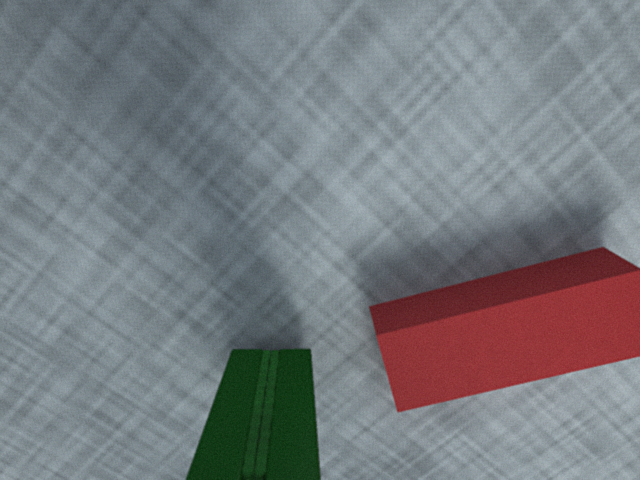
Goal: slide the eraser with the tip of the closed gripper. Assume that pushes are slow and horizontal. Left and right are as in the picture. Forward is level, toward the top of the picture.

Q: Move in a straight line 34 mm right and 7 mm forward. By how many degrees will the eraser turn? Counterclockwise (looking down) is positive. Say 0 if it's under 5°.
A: 0

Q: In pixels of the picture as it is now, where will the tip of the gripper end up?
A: (405, 358)

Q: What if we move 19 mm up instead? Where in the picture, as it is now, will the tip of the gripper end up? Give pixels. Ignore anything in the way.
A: (265, 442)

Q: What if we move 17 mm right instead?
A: (339, 380)
